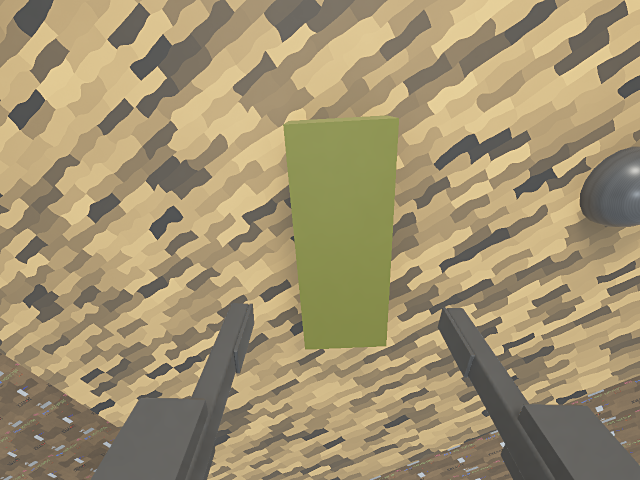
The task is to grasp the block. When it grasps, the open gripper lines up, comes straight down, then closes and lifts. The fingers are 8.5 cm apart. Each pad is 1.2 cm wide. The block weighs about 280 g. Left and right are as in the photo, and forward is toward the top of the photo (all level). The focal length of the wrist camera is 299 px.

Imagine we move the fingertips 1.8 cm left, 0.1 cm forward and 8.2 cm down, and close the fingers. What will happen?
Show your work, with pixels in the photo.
Open fingertips: (251, 236) and (372, 239)
Their height above the table: 1.0 cm
Way in: a finger hits the block at (379, 246).
Answer: A finger hits the block on the way in.
